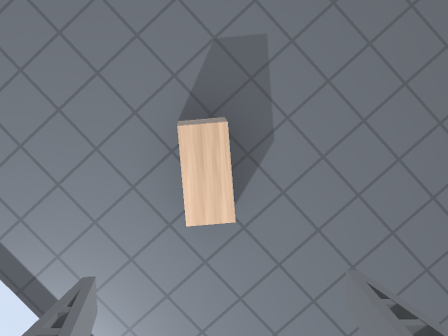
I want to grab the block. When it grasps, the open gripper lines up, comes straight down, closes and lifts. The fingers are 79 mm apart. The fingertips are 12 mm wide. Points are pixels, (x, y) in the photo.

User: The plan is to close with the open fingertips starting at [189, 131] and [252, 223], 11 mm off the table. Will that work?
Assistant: No
